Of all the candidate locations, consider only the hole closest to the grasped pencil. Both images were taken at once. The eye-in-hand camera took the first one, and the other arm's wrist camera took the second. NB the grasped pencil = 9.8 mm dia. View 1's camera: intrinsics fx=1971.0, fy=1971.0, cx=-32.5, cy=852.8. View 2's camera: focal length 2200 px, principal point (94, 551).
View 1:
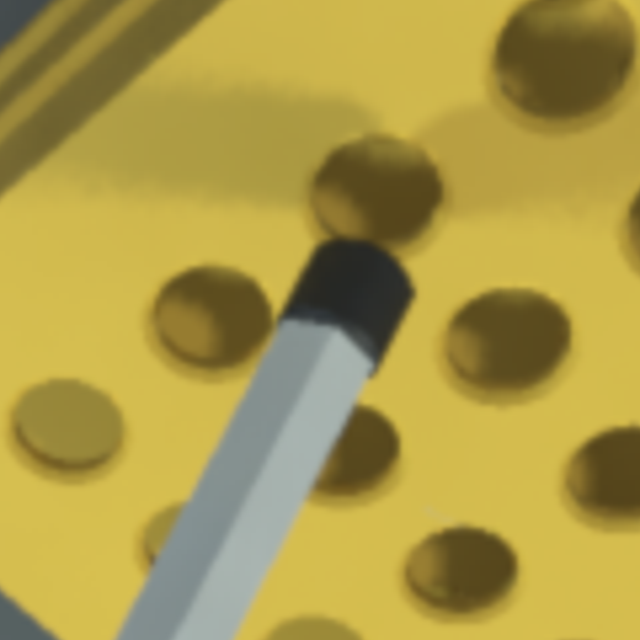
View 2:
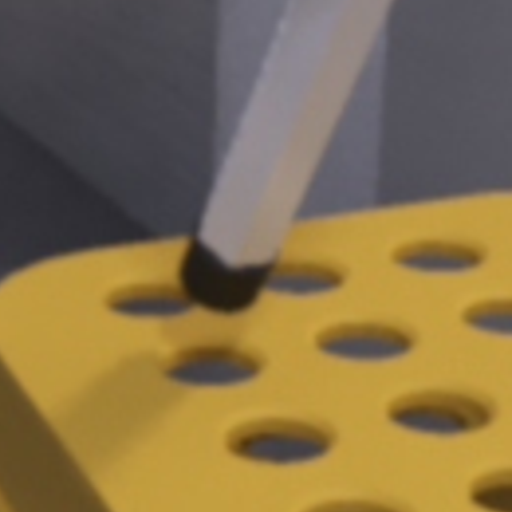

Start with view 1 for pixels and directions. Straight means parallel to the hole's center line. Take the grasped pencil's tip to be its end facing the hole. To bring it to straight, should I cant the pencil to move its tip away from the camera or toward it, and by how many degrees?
Tip away from the camera, 24°
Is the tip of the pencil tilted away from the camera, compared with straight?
No
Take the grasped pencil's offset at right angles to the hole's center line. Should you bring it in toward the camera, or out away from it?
In toward the camera
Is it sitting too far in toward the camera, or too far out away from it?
Too far out away from it
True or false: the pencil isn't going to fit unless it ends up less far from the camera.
True
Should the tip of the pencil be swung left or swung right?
It should be swung left.
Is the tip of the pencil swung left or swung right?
It's swung right.
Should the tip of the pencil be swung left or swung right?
It should be swung left.
